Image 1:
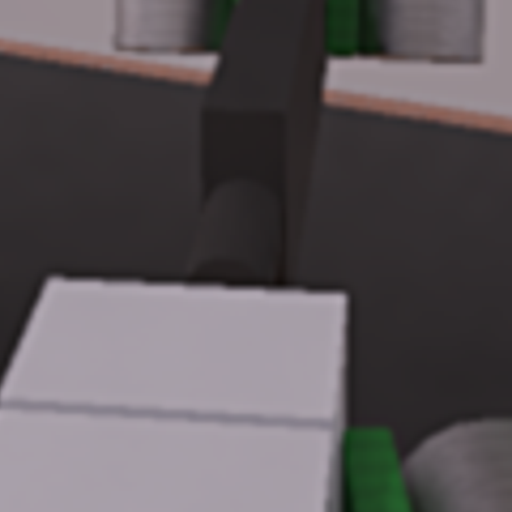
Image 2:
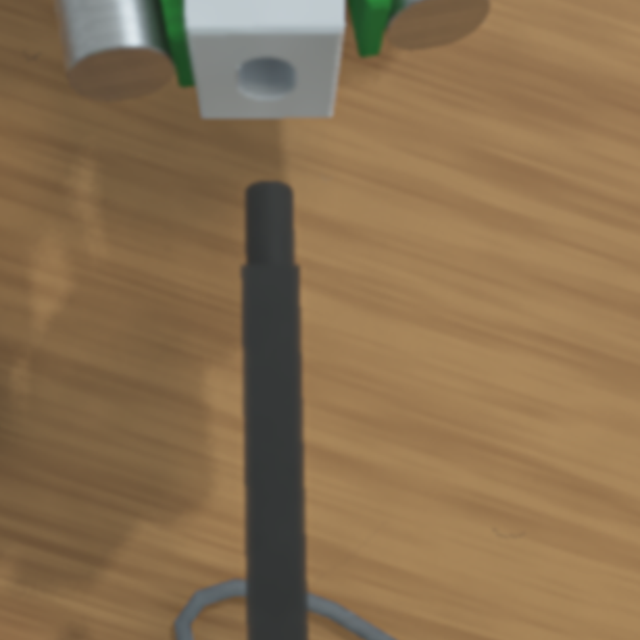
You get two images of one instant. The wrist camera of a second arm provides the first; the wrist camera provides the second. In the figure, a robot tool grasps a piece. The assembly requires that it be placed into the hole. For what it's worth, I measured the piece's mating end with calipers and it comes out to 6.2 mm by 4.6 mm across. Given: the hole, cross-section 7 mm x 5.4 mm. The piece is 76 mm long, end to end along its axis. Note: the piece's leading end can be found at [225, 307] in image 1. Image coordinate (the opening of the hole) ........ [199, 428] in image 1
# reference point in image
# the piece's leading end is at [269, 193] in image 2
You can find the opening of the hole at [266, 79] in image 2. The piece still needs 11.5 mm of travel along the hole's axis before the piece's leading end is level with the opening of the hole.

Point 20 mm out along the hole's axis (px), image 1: [242, 235]
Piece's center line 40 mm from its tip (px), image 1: [285, 44]
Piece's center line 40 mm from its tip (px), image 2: [277, 623]
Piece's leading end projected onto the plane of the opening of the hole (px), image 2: [266, 79]
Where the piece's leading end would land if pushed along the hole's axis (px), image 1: [198, 427]

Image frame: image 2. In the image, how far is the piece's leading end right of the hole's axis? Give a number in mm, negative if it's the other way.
0.0

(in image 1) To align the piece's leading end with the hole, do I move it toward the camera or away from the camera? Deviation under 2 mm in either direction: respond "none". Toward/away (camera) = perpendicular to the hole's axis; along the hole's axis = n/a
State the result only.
none
